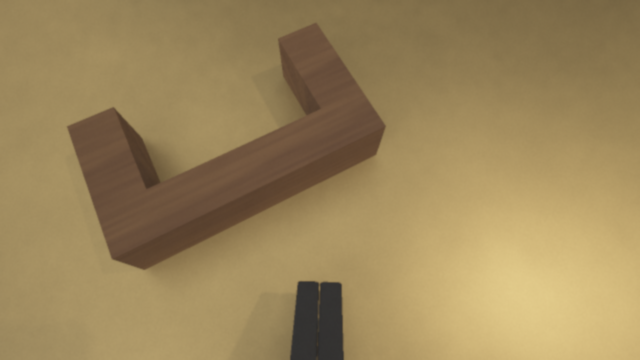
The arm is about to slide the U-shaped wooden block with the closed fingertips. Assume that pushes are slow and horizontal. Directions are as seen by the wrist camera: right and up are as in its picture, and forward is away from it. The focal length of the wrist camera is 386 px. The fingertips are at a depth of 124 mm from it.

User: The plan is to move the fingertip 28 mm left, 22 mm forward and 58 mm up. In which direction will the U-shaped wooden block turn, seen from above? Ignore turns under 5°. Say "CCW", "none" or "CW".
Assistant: CCW

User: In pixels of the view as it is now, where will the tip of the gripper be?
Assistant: (244, 133)

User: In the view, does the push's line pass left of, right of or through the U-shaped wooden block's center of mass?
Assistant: Right of it

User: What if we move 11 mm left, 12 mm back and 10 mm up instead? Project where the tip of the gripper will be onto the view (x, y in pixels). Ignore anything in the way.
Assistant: (279, 283)

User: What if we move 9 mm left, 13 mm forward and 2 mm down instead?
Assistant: (292, 299)

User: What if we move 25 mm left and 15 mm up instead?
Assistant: (239, 257)
